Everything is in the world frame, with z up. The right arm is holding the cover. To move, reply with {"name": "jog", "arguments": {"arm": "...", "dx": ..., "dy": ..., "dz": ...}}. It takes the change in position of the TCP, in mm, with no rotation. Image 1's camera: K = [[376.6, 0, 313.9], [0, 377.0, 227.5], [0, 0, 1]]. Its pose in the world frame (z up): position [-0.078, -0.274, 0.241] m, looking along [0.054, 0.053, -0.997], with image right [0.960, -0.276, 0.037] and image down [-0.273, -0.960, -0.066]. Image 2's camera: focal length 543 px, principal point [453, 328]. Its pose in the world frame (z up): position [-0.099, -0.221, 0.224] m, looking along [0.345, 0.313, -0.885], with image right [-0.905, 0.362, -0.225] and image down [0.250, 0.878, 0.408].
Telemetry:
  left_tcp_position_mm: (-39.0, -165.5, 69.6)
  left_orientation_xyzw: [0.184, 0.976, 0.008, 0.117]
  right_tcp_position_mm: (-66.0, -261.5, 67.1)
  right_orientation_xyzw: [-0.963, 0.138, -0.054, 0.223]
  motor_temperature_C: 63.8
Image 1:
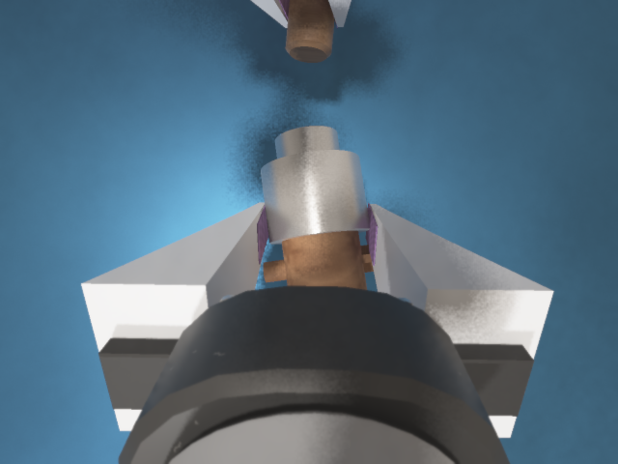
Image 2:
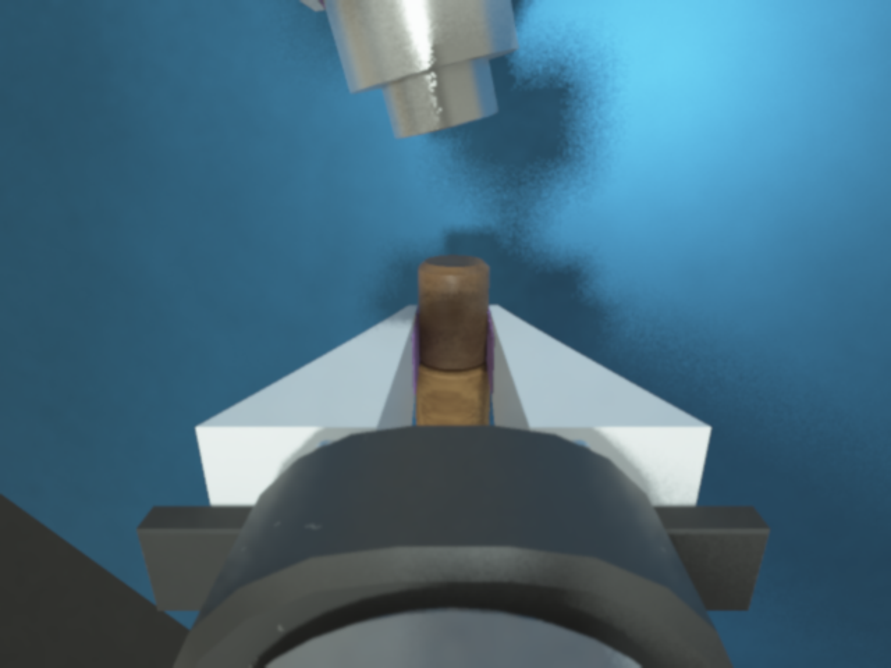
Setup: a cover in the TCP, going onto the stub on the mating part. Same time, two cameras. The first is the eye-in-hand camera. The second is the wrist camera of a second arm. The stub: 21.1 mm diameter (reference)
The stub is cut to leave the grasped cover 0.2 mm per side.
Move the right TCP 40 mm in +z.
{"name": "jog", "arguments": {"arm": "right", "dx": 0.0, "dy": 0.0, "dz": 40.0}}
